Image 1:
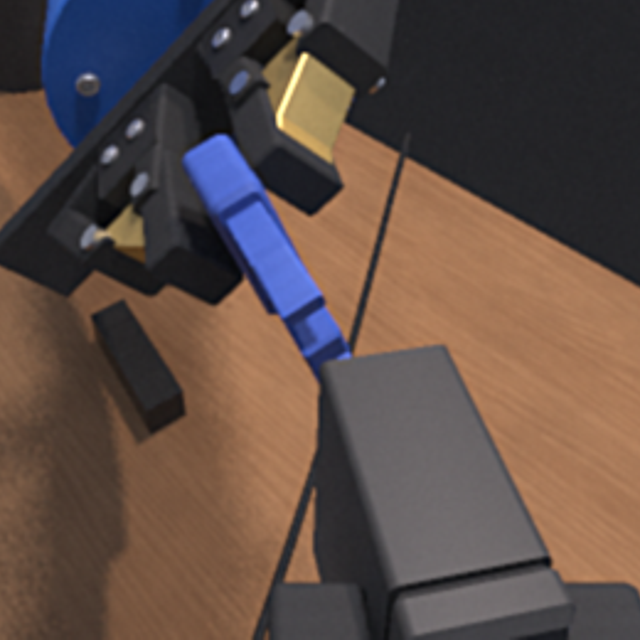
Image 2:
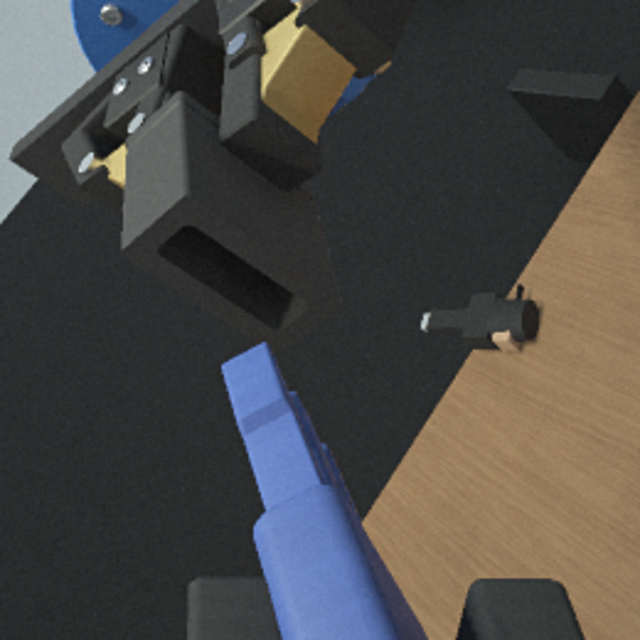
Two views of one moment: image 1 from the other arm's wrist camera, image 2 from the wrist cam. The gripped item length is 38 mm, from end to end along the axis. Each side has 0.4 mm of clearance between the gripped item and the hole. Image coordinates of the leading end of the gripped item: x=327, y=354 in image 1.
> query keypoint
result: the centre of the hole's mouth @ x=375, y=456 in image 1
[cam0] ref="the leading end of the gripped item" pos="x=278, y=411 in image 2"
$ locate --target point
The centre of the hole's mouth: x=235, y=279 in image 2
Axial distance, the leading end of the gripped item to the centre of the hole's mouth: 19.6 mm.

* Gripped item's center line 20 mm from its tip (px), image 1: x=271, y=263
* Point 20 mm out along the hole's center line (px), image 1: x=331, y=326
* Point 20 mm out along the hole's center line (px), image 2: x=249, y=400
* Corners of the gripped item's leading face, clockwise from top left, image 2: x=220, y=365, x=266, y=341, x=332, y=454, x=290, y=476
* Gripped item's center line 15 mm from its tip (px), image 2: x=318, y=517
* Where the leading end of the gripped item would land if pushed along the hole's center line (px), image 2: x=260, y=293
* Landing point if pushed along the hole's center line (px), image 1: x=369, y=484
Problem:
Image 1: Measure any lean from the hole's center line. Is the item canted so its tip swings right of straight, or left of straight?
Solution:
Right
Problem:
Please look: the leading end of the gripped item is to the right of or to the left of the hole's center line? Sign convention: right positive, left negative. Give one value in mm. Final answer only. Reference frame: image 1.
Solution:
-1.7
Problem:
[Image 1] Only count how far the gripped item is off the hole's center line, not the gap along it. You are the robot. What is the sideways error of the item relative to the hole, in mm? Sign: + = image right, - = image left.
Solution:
-1.7 mm
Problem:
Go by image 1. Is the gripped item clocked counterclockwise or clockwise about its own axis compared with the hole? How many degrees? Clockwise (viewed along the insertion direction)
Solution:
22 degrees clockwise
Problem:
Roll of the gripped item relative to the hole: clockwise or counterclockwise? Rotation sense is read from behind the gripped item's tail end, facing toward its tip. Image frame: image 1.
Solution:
Clockwise
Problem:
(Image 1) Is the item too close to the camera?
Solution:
No.
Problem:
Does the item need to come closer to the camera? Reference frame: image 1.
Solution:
Yes.
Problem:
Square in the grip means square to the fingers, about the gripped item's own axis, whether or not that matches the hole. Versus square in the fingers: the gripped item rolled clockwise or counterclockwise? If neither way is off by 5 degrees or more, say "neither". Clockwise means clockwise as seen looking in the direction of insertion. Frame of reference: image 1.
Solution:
Counterclockwise
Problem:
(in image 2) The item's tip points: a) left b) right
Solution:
a
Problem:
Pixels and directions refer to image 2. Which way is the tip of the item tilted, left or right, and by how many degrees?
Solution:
Left, 9 degrees
